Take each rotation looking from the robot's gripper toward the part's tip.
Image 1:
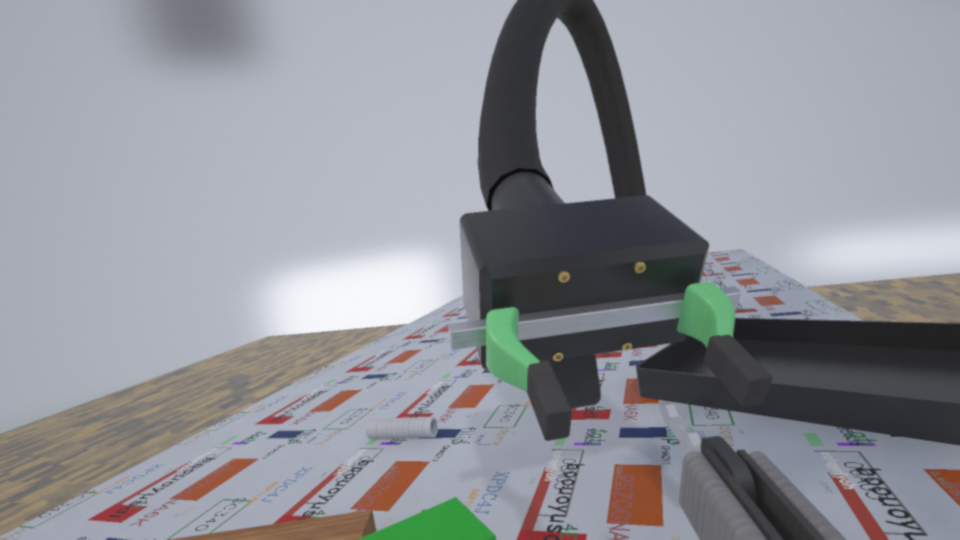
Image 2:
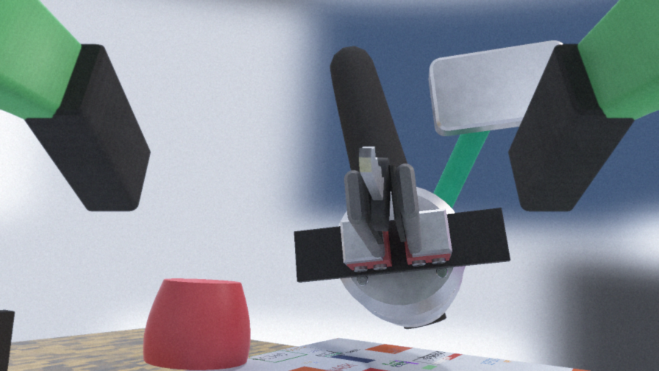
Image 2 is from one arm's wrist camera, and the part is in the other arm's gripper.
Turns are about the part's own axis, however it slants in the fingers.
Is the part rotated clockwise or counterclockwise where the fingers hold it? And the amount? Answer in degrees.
counterclockwise, 9°

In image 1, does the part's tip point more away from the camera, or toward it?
away
